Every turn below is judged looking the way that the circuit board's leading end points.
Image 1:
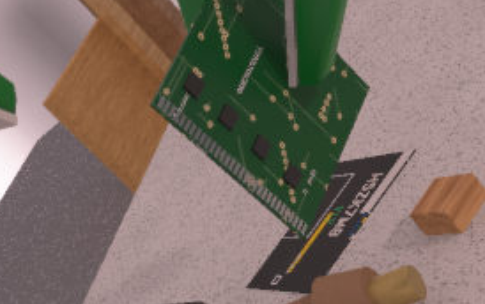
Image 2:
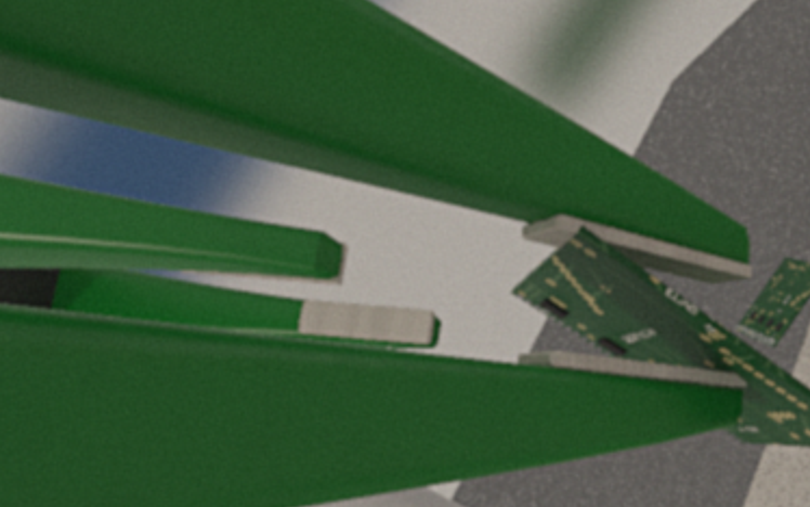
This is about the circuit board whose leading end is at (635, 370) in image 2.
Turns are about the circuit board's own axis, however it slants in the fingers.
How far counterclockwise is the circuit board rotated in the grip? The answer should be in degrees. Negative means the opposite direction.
-27.9

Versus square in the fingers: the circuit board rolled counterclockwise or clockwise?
clockwise

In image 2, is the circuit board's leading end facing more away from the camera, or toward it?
away
